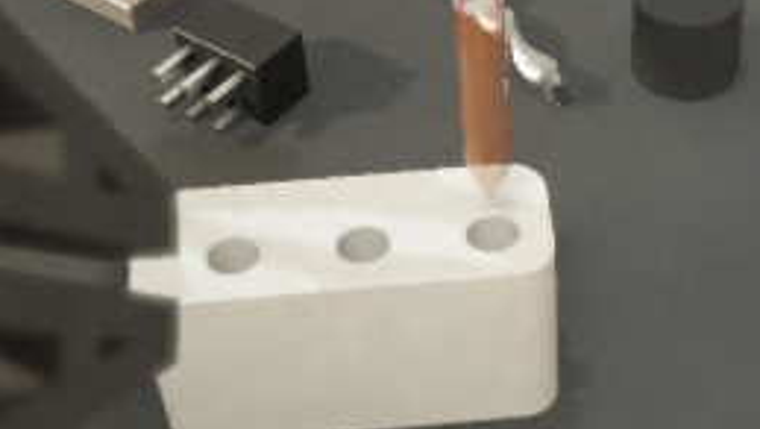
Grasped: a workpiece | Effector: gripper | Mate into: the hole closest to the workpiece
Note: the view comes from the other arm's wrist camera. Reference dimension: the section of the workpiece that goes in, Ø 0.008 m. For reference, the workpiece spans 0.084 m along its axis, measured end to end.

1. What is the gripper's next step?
It's lined up and straight, so slide it straight in.
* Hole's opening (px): [492, 230]
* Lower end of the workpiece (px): [490, 192]
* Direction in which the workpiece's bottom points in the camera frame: [0.00, 0.62, 0.78]
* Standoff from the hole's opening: 9.1 mm
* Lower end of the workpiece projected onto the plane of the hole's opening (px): [492, 228]
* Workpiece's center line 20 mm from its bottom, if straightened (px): [484, 105]
